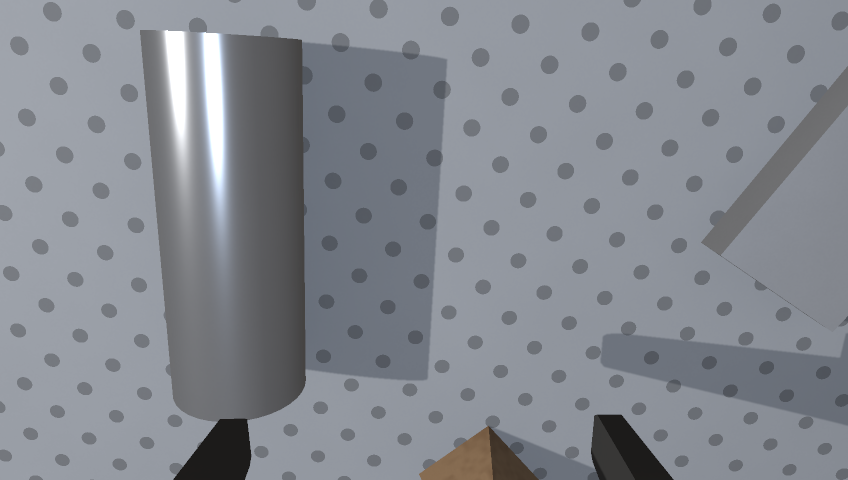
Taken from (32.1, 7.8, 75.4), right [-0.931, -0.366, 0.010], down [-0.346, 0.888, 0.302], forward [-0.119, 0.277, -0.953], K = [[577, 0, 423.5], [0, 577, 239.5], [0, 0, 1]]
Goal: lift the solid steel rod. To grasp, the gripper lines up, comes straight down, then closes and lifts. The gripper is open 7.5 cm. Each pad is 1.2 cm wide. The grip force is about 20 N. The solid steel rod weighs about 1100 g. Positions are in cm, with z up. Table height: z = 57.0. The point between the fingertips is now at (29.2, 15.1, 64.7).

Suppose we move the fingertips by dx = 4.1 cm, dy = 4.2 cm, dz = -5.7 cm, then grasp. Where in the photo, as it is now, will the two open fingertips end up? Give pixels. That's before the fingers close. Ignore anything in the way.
(139, 390) and (370, 388)

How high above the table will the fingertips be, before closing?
1.9 cm

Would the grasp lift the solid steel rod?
No

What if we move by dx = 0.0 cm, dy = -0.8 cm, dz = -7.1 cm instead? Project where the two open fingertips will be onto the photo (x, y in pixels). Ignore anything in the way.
(315, 285) and (541, 282)

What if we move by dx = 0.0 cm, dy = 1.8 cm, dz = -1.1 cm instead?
(241, 465) and (547, 461)

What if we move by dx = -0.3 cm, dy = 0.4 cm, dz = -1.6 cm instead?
(276, 412) and (579, 409)

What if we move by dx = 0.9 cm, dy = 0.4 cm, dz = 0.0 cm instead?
(204, 441) and (547, 437)

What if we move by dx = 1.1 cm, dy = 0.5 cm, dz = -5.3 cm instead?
(256, 331) and (501, 328)

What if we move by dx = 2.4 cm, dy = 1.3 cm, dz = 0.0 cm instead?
(125, 451) and (467, 447)
